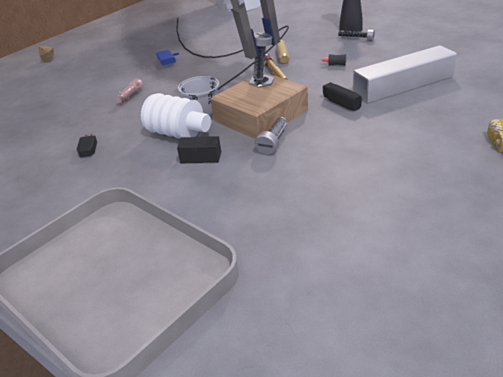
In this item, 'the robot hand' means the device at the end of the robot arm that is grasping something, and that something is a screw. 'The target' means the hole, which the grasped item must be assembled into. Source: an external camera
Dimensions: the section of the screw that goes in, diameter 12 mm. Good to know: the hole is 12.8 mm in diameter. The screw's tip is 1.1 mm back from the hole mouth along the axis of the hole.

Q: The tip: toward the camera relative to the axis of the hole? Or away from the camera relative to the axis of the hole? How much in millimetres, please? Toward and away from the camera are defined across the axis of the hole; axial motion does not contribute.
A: Hard to tell from this view: probably between 6.0 mm toward and 6.0 mm away. I'd look again from closer, or from another side.

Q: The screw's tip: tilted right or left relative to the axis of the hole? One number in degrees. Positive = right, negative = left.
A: -9

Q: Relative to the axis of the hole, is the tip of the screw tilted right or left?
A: left

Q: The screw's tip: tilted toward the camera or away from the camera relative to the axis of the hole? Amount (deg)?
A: toward, 4°

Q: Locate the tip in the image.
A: (258, 78)

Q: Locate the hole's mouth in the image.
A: (261, 79)

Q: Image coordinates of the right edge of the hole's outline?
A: (267, 79)

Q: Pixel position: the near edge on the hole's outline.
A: (261, 82)

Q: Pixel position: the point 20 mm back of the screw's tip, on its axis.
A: (259, 60)

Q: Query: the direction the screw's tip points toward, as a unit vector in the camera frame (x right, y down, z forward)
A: [-0.07, 0.84, 0.55]

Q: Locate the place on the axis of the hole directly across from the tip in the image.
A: (261, 78)

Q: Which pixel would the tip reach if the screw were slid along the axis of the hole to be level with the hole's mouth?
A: (258, 78)

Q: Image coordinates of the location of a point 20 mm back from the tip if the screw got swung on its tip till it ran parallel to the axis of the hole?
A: (256, 60)
